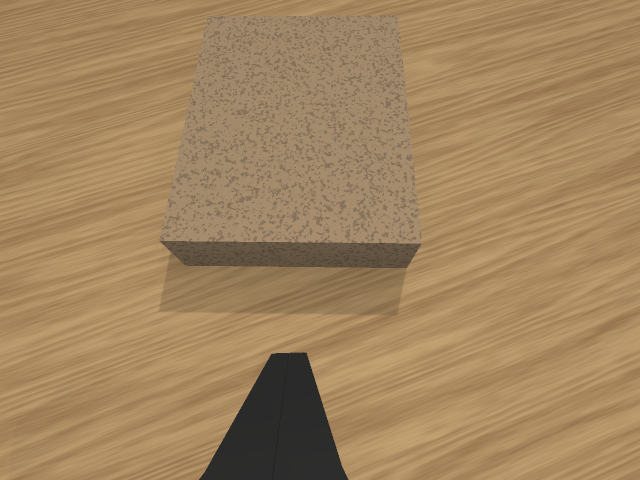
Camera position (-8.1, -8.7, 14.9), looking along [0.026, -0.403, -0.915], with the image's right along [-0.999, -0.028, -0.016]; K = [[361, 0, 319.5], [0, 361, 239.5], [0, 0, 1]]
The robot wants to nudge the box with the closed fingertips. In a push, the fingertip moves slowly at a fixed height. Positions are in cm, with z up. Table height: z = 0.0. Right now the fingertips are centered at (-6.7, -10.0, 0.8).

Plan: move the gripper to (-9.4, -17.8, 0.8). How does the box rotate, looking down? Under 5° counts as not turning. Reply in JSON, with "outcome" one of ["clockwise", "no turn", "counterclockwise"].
{"outcome": "counterclockwise"}
